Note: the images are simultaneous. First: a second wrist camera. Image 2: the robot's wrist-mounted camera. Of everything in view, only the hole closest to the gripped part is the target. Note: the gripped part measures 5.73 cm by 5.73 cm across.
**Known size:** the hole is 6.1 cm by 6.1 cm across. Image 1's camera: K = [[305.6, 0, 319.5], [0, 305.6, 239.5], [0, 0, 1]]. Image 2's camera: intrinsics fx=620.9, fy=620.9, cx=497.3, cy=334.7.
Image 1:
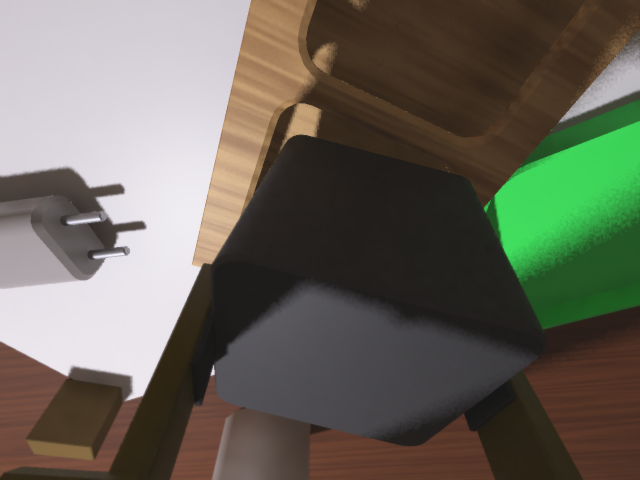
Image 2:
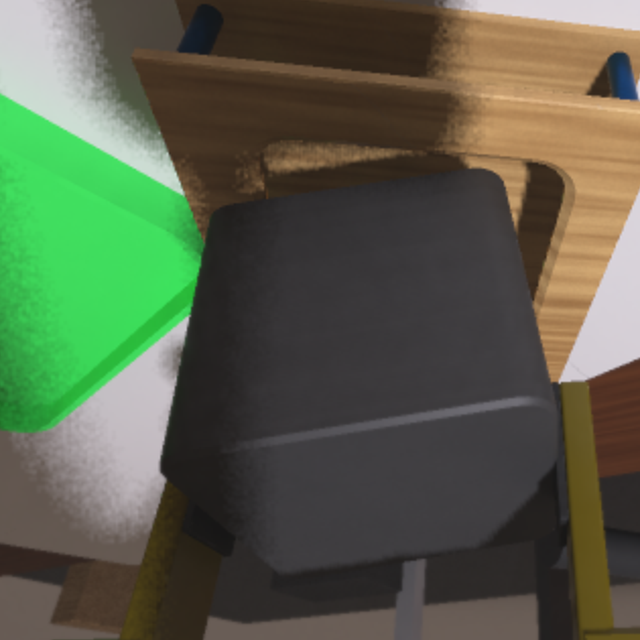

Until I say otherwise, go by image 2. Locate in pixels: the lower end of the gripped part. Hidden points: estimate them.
[384, 285]
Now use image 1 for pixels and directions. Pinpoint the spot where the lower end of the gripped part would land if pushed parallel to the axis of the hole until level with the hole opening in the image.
[354, 219]
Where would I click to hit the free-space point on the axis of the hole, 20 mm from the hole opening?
[341, 251]
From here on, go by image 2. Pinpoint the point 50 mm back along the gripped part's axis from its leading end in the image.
[394, 495]
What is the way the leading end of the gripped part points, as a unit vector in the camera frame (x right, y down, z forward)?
[-0.14, -0.78, 0.60]
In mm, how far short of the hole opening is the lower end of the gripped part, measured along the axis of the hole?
6.9 mm
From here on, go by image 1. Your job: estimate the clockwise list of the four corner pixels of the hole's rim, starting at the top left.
[285, 95], [462, 173], [372, 292], [234, 250]
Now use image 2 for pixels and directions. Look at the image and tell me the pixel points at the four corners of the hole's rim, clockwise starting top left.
[249, 141], [573, 171], [523, 341], [296, 327]
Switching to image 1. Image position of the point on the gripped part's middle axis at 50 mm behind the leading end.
[343, 368]
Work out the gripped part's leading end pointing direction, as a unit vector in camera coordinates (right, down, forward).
[0.14, -0.62, 0.77]
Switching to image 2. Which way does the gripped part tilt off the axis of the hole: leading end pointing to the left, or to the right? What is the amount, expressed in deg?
Left, 6.7°
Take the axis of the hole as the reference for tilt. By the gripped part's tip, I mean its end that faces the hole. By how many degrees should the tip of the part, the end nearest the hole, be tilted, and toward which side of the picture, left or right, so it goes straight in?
6.7° to the right
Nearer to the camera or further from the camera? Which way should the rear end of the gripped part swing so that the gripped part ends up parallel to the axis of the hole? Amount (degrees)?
Further, 5.3°
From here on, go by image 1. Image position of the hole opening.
[338, 215]
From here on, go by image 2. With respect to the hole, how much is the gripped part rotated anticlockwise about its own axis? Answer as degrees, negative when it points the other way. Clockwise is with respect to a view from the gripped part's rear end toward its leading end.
11.0
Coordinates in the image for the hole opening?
[413, 261]
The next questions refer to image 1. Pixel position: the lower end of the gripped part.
[356, 230]
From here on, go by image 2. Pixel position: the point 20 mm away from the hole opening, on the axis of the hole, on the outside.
[407, 333]
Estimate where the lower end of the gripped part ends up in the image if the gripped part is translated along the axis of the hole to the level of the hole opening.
[387, 261]
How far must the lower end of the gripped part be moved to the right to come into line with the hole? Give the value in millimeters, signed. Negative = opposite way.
5.9
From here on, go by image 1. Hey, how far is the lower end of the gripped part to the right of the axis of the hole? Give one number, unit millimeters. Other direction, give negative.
5.5
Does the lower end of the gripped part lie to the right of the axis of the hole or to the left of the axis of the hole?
Right
